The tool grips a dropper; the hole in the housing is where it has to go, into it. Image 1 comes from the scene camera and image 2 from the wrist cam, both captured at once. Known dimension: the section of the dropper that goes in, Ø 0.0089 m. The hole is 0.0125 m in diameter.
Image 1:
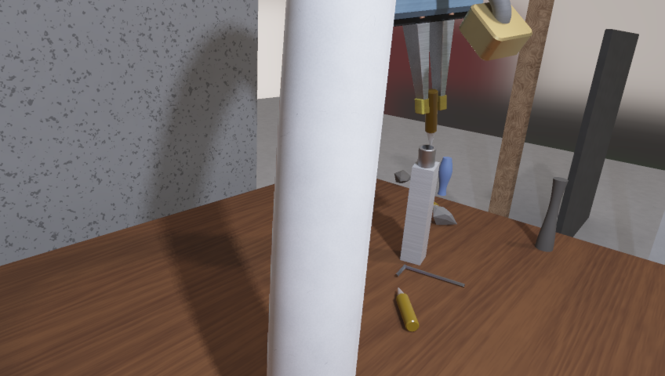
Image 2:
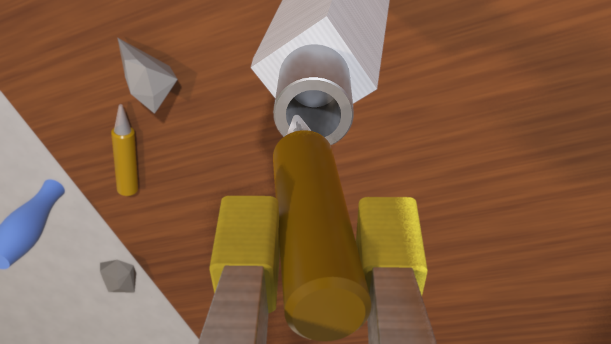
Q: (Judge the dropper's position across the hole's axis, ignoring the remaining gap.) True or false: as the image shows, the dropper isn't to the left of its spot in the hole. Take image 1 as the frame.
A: True

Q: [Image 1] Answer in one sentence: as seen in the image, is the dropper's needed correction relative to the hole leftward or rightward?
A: Its needed correction is leftward.

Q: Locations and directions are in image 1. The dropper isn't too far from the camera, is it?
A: Yes, it is.

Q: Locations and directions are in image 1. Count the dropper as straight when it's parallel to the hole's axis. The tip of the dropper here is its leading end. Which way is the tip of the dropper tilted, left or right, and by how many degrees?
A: Right, 4 degrees

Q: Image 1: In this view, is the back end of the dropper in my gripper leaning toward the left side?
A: Yes

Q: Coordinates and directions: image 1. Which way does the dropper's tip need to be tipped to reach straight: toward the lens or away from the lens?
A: Toward the lens, by 5°.

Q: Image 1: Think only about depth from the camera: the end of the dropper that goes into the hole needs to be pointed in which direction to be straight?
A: Toward the camera
